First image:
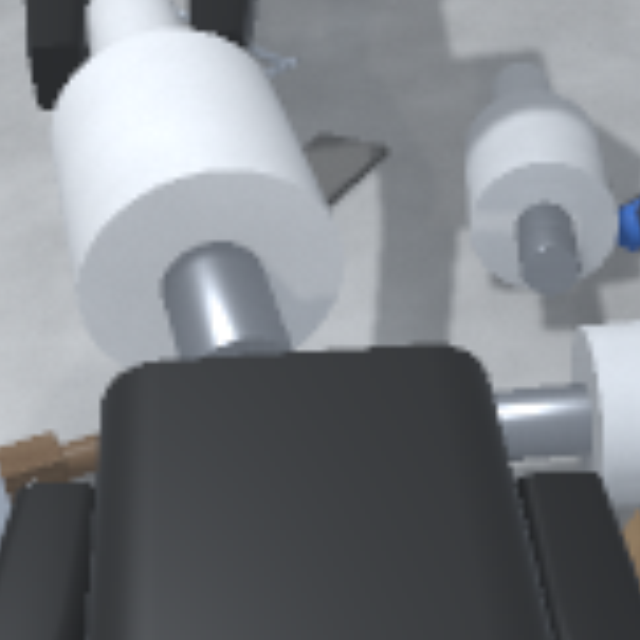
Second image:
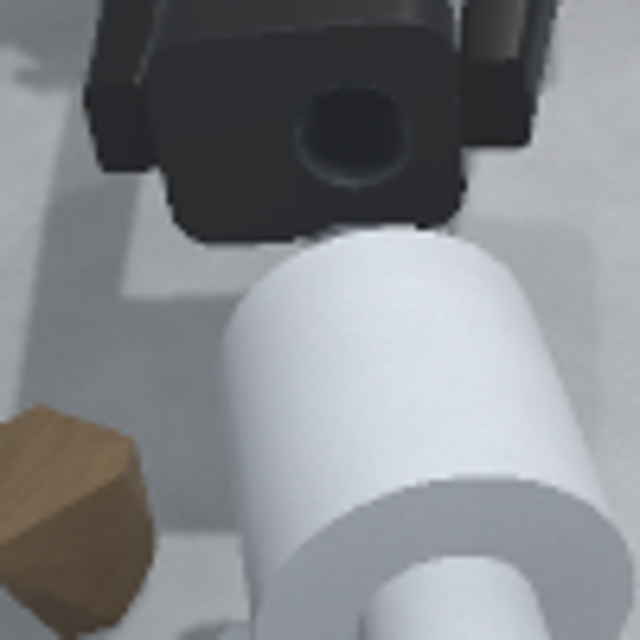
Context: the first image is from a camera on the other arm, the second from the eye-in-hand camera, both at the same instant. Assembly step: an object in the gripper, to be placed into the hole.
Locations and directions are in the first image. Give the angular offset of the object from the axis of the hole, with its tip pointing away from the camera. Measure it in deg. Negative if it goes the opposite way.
1

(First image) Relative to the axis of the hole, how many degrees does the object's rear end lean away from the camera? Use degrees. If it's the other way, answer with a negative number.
-1

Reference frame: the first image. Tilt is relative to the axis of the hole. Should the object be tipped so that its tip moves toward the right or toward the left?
Its tip should move toward the left.

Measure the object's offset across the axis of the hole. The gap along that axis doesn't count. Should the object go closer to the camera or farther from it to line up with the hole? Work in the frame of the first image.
Closer
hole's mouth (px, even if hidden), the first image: [241, 468]
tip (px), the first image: [243, 379]
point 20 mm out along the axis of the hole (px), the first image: [236, 352]
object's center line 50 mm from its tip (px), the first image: [177, 169]
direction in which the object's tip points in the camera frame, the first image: [0.18, 0.63, -0.76]
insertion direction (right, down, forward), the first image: [0.00, 0.64, -0.77]
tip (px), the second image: [352, 268]
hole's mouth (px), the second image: [353, 136]
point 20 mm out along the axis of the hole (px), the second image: [351, 219]
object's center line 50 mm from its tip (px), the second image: [425, 538]
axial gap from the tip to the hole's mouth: 21.8 mm
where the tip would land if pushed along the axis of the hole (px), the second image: [354, 175]
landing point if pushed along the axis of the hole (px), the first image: [249, 505]

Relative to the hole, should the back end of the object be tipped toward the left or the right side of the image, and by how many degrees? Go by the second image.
Toward the left side, 10 degrees
